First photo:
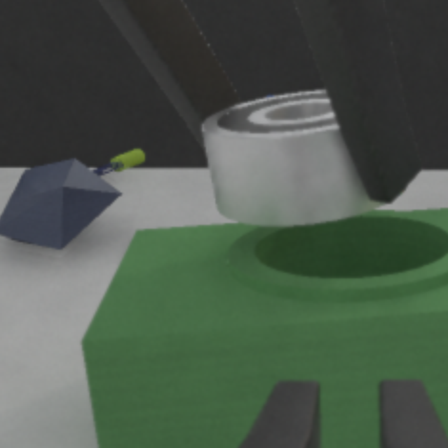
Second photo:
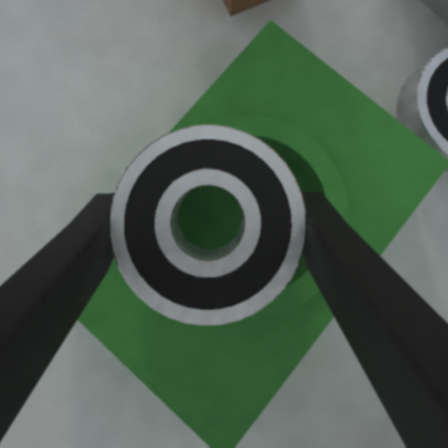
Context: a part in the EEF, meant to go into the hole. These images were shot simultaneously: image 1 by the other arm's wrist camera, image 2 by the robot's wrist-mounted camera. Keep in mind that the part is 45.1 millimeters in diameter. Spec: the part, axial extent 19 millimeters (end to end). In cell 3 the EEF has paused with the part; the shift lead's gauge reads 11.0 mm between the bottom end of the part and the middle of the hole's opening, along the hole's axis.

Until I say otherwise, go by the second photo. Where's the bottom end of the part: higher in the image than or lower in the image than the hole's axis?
Lower
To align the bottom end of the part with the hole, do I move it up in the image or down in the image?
Up
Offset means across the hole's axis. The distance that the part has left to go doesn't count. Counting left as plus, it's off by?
11.5 mm
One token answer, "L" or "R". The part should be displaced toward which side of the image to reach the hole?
R
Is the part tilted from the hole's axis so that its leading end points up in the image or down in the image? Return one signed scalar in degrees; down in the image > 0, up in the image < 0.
-5
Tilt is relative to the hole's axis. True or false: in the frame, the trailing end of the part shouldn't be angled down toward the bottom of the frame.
True
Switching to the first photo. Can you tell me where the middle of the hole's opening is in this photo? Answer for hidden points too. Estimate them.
(354, 243)
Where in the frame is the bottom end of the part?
(312, 191)
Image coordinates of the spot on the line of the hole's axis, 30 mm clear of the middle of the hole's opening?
(347, 113)
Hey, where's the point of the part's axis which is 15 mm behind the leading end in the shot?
(304, 129)
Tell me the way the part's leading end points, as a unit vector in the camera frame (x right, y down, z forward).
[0.11, 0.92, 0.37]
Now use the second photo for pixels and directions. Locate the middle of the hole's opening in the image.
(249, 212)
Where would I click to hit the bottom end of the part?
(209, 216)
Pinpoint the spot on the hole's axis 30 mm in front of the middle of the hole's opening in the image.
(259, 209)
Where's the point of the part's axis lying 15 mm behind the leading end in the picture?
(208, 221)
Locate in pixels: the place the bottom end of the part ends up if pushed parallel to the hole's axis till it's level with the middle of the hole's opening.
(210, 216)
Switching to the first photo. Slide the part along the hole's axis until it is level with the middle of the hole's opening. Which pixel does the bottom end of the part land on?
(315, 236)
